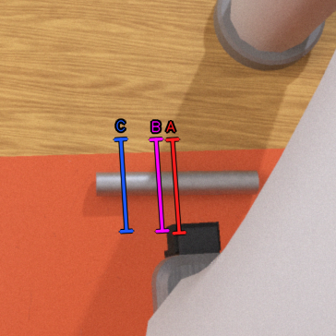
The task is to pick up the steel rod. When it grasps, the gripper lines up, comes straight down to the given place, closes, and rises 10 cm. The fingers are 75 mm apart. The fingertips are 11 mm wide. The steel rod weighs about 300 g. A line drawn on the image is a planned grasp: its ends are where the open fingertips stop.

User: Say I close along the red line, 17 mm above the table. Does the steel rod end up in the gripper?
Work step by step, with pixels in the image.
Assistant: Open fingertips: (172, 139) and (179, 232)
Way in: clear.
The fingers overlap it by 2 mm from their tips.
They meet a corner or a slope.
That's too steep for friction to hold.
Answer: No
